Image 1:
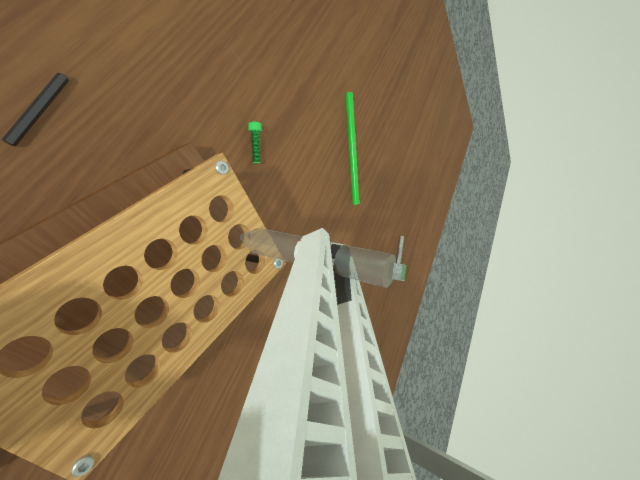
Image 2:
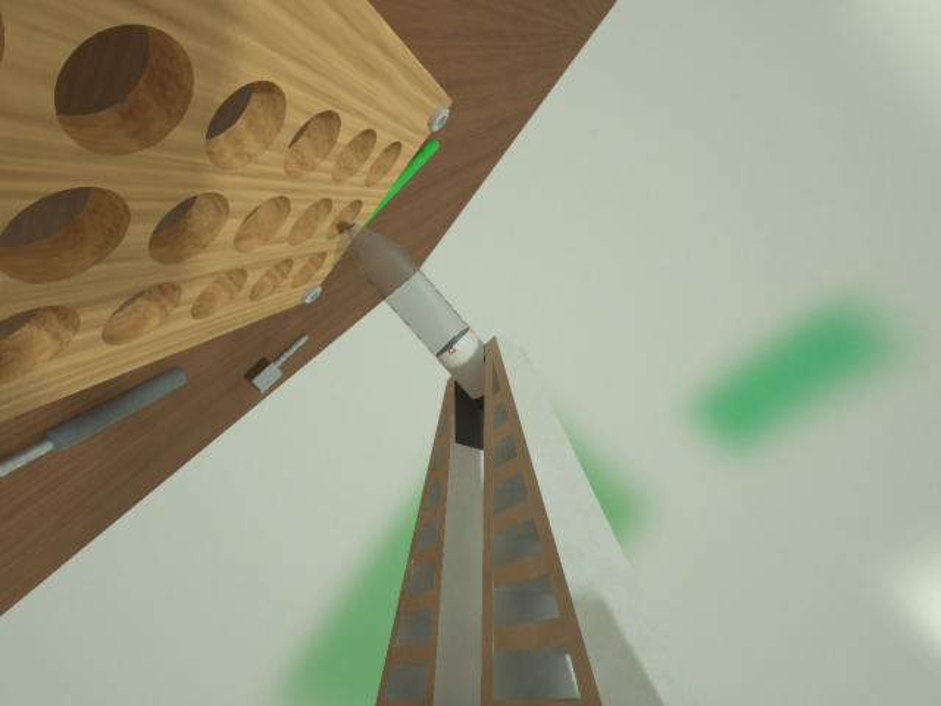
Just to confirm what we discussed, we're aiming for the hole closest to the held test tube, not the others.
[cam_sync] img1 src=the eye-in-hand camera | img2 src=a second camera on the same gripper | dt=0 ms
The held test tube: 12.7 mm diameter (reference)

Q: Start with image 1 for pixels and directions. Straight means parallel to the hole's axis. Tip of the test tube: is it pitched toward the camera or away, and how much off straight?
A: Toward, 8°
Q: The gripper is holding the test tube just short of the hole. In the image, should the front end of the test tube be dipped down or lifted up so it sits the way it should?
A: down
